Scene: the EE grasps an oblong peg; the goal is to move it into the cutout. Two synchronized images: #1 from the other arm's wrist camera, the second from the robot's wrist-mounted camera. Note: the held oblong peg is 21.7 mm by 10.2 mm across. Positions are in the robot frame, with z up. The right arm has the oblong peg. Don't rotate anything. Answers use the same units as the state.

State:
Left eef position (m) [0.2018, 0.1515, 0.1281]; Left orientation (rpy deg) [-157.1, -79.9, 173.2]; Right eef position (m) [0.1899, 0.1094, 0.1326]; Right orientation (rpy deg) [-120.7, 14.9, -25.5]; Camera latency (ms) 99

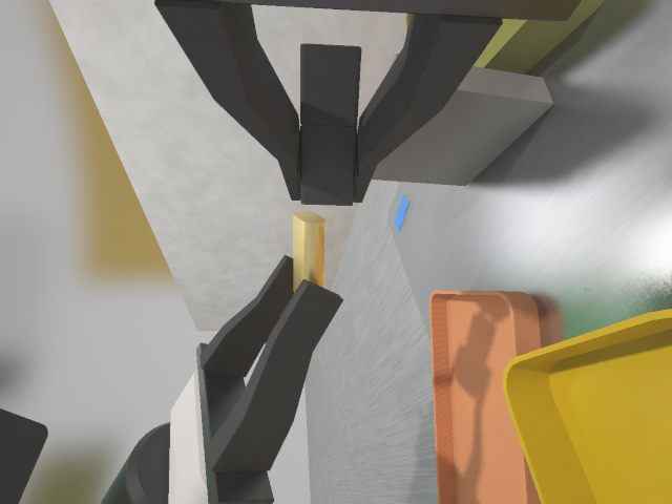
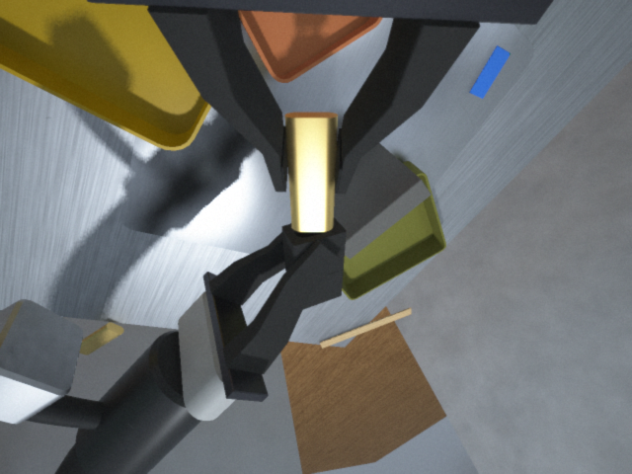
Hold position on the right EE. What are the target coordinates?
[0.1899, 0.1094, 0.1326]
